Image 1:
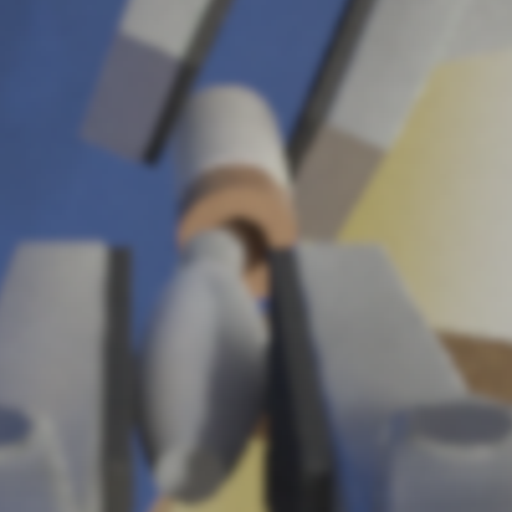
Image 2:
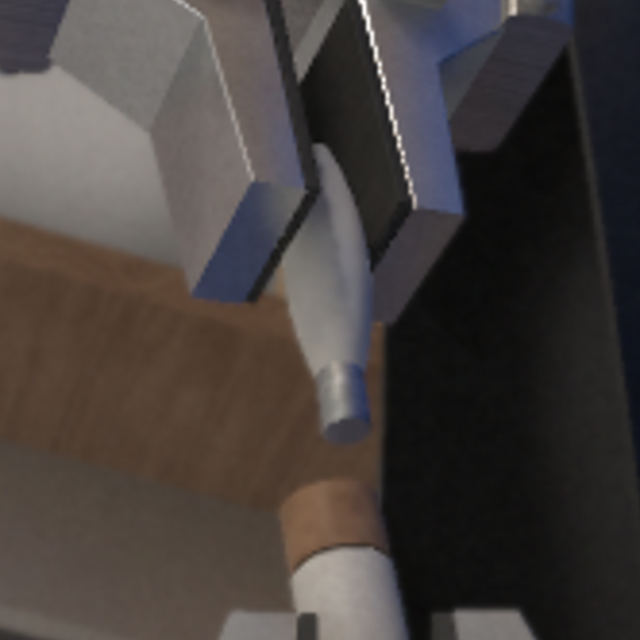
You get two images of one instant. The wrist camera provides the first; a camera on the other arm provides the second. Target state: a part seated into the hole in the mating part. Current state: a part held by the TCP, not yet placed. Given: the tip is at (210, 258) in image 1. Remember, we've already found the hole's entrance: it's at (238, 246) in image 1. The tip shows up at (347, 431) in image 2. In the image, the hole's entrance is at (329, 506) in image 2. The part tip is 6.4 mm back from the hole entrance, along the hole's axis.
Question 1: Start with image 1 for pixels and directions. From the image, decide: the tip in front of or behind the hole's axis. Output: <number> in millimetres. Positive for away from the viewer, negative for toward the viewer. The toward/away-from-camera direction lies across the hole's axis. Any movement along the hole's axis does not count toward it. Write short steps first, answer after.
Image 1: tip at (210, 258), hole at (238, 246)
Image 2: tip at (347, 431), hole at (329, 506)
Let g be the gap along the axis, d the offset away from image 1's camera, and s the offset to the right in image 1
s ≈ -1.9 mm
In image 1 it looks 0.6 mm out along the axis: 0.36 g + 0.93 d + 0.02 s = 0.6
In image 2 it looks 5.7 mm out along the axis: 0.86 g - 0.41 d + 0.29 s = 5.7
Solving: g = 6.4 mm, d = -1.8 mm
Answer: -1.8
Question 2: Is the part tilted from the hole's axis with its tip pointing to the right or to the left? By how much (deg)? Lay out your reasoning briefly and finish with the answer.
Tip at (210, 258)
30 mm back along its center line: (191, 465)
If it were straight, that would be at (230, 468)
The difference has a component of 39.0 px to the left
At about 19.49 px/mm, that's 39.0 / 19.49 = 2.0 mm
Its tail end leans asin(2.0 / 30) = 4° that way, so its tip points to the right
Answer: Right, 4 deg
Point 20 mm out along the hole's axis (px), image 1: (254, 367)
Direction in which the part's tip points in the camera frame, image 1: [0.07, -0.20, 0.98]
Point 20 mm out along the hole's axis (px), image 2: (291, 310)
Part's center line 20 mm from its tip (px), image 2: (323, 246)
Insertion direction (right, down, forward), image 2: [0.16, 0.80, -0.58]
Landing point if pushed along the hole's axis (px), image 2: (360, 498)
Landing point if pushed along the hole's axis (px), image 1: (207, 223)
